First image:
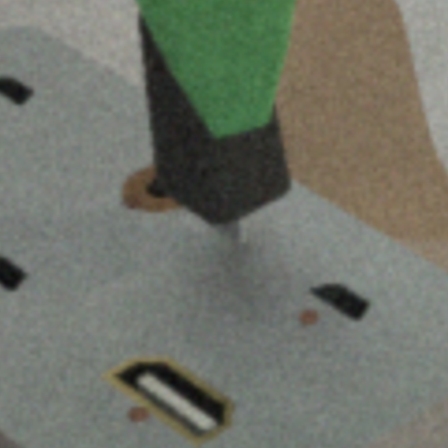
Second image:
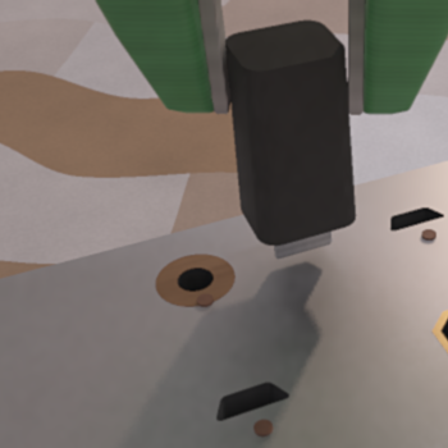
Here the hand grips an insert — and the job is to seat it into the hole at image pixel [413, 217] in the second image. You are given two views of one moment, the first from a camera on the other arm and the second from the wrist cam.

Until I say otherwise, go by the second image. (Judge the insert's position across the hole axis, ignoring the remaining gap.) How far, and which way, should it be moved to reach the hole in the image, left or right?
14.9 mm right
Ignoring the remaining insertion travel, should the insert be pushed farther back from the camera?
Yes.
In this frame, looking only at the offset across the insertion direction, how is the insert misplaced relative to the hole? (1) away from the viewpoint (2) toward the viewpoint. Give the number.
2
